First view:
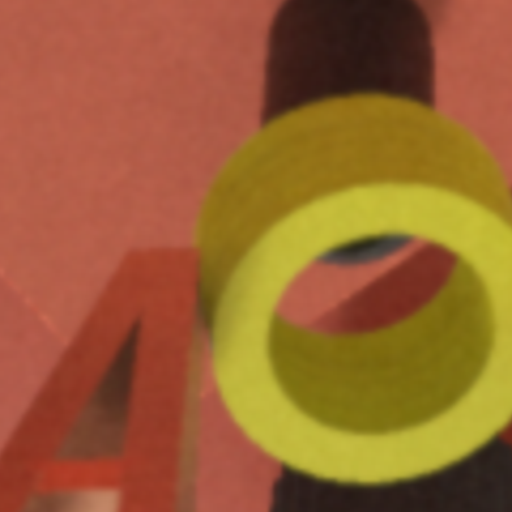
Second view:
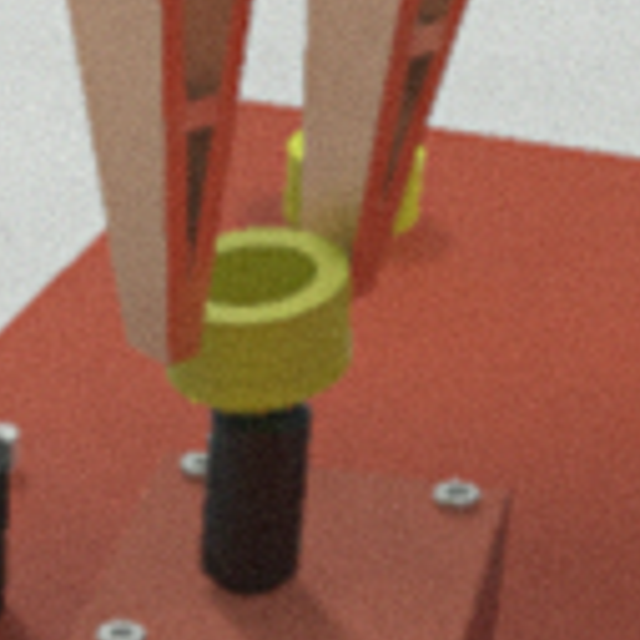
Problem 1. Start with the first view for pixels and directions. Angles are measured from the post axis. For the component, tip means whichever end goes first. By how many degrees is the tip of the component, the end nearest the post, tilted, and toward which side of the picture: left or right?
10° to the left

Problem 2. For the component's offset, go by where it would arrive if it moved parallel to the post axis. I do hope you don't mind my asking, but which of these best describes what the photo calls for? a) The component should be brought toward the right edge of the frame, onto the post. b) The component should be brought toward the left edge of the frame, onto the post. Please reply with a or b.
b
